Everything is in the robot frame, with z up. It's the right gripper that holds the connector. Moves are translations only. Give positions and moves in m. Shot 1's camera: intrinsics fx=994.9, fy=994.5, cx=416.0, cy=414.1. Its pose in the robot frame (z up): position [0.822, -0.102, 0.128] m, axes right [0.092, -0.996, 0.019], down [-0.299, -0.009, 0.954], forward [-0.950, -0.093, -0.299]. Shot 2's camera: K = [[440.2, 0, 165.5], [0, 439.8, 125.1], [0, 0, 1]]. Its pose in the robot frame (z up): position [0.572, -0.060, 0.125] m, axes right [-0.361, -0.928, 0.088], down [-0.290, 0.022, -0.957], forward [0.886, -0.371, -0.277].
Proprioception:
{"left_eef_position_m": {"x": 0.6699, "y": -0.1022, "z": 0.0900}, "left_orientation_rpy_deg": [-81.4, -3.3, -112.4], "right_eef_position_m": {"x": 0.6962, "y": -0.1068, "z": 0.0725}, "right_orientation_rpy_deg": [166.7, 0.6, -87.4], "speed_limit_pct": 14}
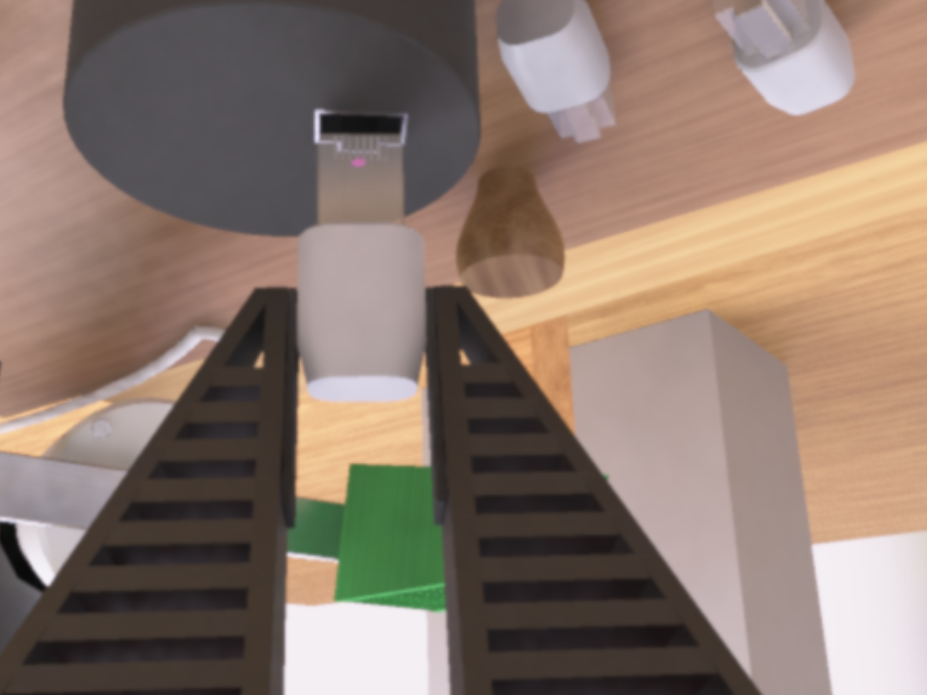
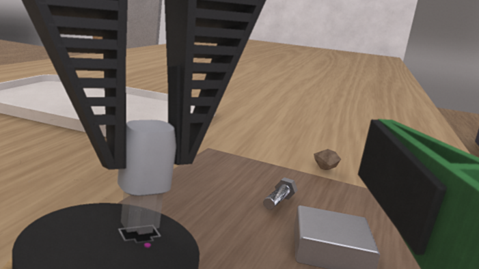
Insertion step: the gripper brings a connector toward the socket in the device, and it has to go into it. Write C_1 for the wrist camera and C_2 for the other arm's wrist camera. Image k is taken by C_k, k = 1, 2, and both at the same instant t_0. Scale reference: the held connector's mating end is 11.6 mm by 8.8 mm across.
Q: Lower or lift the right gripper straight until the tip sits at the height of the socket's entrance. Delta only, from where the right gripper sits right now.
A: {"x": 0.0000, "y": 0.0000, "z": -0.0028}
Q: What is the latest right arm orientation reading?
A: [166.7, 0.6, -87.4]
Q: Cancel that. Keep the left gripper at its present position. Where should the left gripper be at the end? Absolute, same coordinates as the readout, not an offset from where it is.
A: {"x": 0.6699, "y": -0.1022, "z": 0.0900}
